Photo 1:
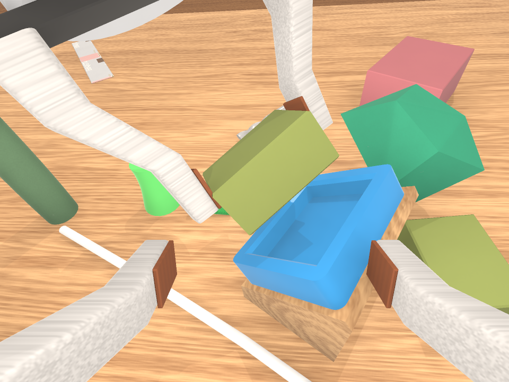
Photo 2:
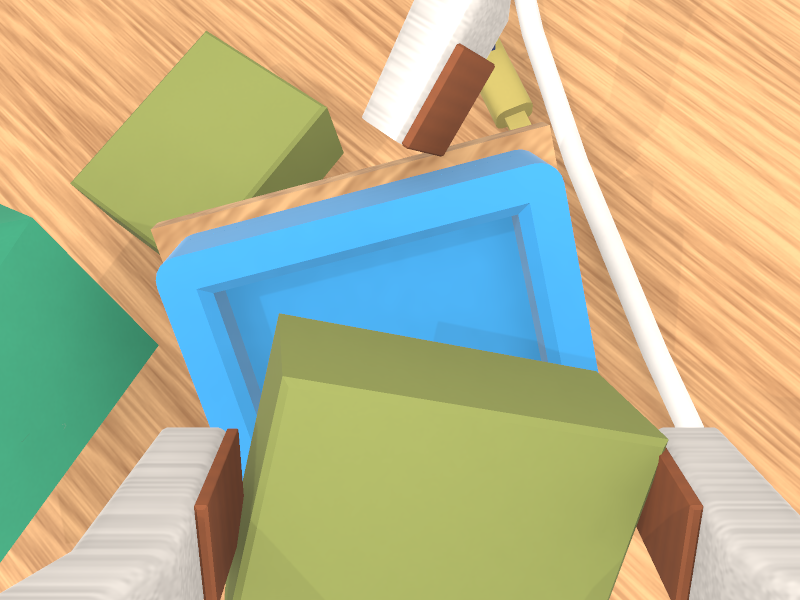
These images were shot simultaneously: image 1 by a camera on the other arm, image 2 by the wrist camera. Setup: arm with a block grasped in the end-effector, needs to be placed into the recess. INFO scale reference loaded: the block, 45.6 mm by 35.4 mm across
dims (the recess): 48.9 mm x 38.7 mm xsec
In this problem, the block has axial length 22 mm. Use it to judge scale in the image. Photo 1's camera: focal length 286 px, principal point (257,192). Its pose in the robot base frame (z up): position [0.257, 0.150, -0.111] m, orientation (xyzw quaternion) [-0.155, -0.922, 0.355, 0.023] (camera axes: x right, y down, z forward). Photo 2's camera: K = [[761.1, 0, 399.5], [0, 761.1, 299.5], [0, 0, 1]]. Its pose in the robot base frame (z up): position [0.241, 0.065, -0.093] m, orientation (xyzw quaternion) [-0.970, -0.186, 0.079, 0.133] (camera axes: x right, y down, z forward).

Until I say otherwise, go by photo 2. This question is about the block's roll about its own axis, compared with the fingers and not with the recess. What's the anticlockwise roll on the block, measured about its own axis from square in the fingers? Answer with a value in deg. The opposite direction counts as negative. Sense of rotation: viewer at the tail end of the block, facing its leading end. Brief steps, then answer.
Across its leading end, its midline runs from (258,433) to (552,476)
Square in the fingers, that would run from (255,469) to (559,443)
So it's rolled about 14° clockwise
Answer: -14
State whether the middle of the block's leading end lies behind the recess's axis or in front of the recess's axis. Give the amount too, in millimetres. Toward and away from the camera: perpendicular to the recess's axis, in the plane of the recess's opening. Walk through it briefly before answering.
Photo 2: leading end at (412,456), recess at (396,368)
Photo 1: leading end at (279,184), recess at (308,214)
Let g be the gap along the axis, d the offset away from photo 2's camera, and s the offset to the right in photo 2
s ≈ 0.8 mm
In photo 2 it looks 12.6 mm out along the axis: 0.41 g + 0.91 d - 0.01 s = 12.6
In photo 1 it looks 17.3 mm out along the axis: 0.87 g + 0.41 d - 0.25 s = 17.3
Solving: g = 17.2 mm, d = 6.1 mm
Answer: behind, 6.1 mm
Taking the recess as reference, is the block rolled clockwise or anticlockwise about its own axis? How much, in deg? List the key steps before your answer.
Across its leading end, its midline runs from (258,433) to (552,476)
Matched to the recess, that would run from (262,503) to (557,410)
So it's rolled about 29° clockwise
Answer: clockwise, 29°
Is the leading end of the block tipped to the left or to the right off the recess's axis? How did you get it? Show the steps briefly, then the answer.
Leading end at (412,456)
20 mm back along its center line: (443,539)
If it were straight, that would be at (424,544)
The difference has a component of 19.6 px to the right
At about 8.49 px/mm, that's 19.6 / 8.49 = 2.3 mm
Its tail end leans asin(2.3 / 20) = 7° that way, so its leading end points to the left
Answer: left
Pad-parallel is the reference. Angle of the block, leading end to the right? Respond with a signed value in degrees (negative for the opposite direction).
-10
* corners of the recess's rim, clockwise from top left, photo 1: (304,183), (371,175), (314,261), (249,250)
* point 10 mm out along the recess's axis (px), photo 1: (297,196)
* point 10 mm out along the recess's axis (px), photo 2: (399,396)
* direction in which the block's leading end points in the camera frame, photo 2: [-0.17, -0.30, 0.94]
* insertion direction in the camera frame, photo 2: [-0.05, -0.33, 0.94]
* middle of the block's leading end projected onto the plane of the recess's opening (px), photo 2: (405,401)
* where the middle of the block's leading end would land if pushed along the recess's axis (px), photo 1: (298,214)
